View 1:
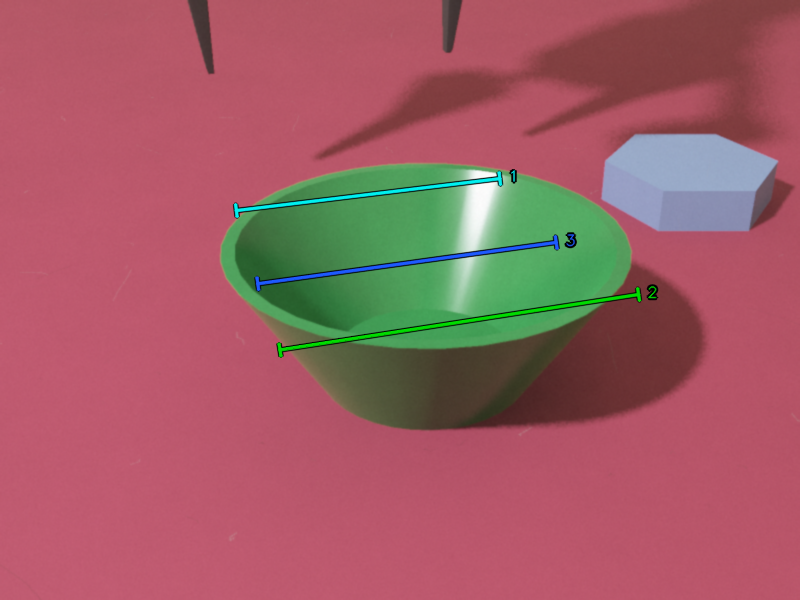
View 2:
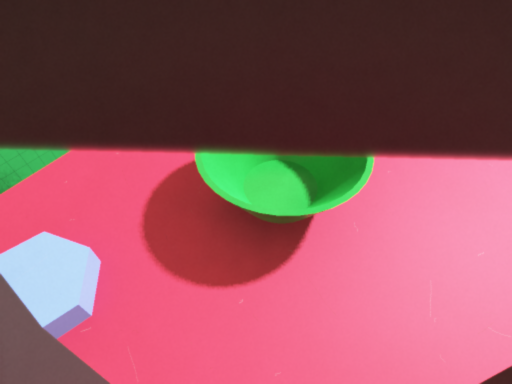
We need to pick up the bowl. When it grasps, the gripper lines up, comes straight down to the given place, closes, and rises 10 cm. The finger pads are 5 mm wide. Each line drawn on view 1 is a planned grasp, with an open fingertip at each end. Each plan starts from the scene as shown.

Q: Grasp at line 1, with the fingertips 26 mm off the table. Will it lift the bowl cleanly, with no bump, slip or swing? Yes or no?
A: No

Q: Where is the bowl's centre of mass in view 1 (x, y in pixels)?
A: (424, 312)

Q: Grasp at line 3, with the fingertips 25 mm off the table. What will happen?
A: A finger hits the bowl on the way in.
